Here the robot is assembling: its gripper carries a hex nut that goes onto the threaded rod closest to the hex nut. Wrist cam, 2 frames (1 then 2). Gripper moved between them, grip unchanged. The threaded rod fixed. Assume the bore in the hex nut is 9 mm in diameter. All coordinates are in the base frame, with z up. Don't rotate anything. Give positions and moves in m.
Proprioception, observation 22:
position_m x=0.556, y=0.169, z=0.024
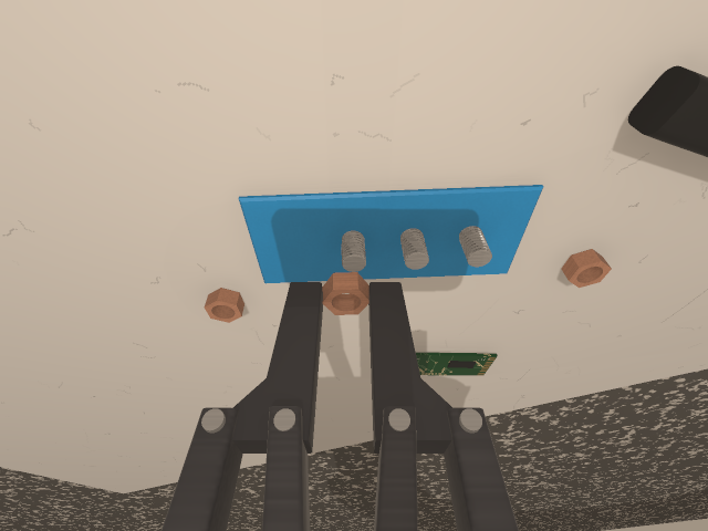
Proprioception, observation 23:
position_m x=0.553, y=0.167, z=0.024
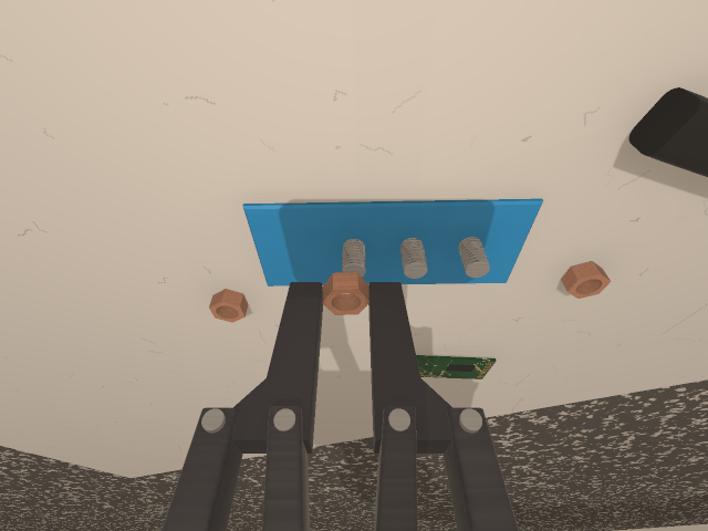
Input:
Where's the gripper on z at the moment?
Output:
0.024 m
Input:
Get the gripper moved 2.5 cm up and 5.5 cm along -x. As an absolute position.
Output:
x=0.498, y=0.167, z=0.049
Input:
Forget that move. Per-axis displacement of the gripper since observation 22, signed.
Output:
x=-0.003, y=-0.002, z=0.000
